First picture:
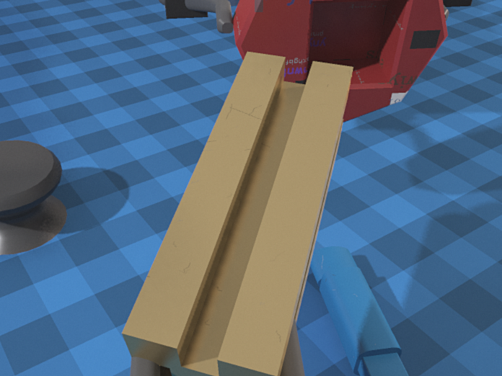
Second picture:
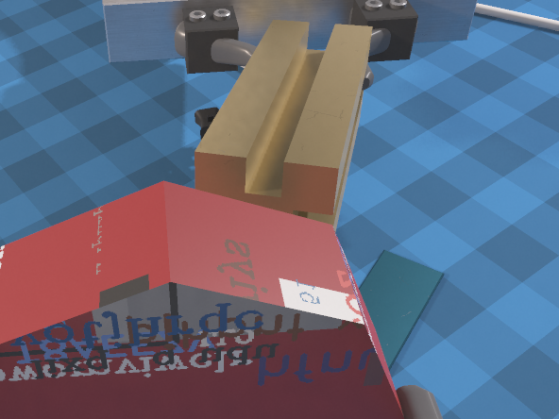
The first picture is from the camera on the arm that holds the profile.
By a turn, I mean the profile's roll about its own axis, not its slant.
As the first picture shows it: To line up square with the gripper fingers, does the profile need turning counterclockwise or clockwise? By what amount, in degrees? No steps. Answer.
clockwise, 1 degree
